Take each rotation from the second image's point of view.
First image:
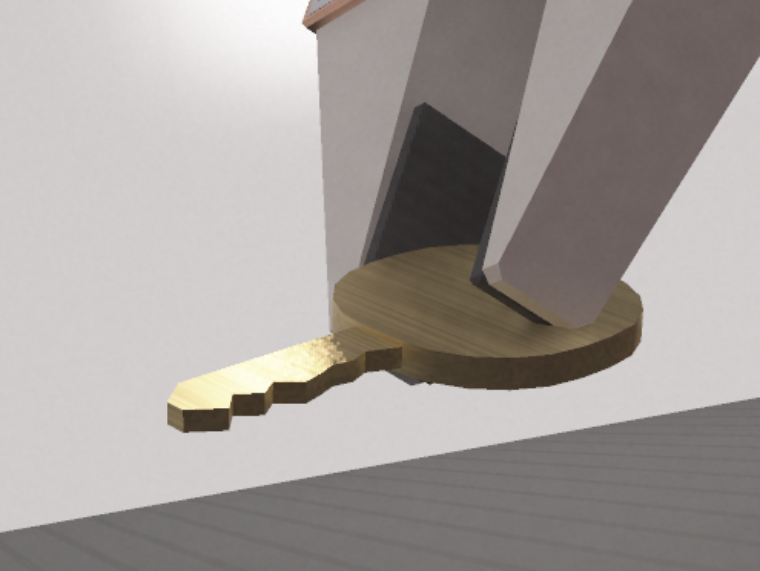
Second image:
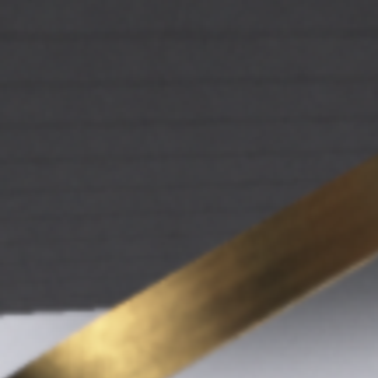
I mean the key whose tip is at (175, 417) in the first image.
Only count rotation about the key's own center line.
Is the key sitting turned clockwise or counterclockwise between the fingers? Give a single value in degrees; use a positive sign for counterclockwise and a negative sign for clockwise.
31
